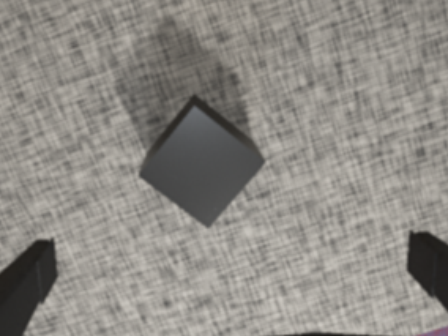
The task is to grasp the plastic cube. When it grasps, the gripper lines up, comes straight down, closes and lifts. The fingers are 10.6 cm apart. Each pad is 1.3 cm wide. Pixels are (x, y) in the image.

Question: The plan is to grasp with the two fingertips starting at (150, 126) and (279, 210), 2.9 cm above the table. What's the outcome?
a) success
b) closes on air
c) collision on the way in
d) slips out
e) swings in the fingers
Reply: a
